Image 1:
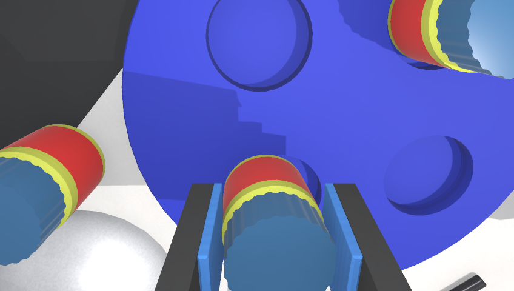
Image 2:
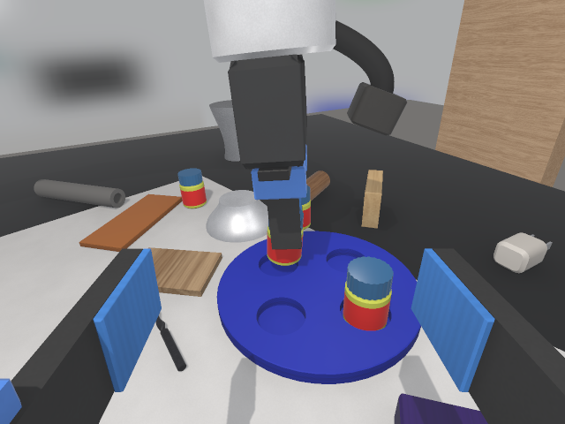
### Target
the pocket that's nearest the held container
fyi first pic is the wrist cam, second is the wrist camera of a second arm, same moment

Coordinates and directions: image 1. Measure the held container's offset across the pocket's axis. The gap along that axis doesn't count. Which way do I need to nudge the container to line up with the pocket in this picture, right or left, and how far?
Right, 4.5 mm
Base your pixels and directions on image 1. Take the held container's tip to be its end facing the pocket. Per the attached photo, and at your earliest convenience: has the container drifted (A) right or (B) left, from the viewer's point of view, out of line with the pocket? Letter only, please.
B
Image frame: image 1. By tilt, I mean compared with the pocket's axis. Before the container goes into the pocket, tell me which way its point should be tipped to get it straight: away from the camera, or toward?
Toward
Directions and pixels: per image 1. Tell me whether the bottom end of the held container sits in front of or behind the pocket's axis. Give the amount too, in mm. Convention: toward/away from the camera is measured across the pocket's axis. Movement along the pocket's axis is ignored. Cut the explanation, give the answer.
In front, 4.9 mm
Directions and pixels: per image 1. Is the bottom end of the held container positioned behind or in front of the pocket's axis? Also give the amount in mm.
In front, 4.9 mm
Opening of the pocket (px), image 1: [277, 195]
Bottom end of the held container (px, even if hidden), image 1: [263, 190]
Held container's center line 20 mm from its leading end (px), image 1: [270, 220]
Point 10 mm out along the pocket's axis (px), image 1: [280, 211]
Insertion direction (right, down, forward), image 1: [-0.03, -0.36, 0.93]
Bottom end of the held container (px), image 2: [284, 256]
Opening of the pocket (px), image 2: [278, 263]
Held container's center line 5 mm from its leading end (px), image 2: [284, 251]
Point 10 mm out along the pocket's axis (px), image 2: [277, 253]
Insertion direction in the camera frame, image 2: [0.05, 0.88, 0.46]
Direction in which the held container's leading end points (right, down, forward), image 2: [-0.02, 0.86, 0.51]
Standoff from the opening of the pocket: 3.6 mm
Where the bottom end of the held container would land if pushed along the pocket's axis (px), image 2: [284, 259]
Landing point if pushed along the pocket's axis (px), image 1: [263, 185]
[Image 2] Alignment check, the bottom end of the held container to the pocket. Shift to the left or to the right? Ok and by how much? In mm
Left, 4.8 mm
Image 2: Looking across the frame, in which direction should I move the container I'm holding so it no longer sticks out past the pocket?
To the left.
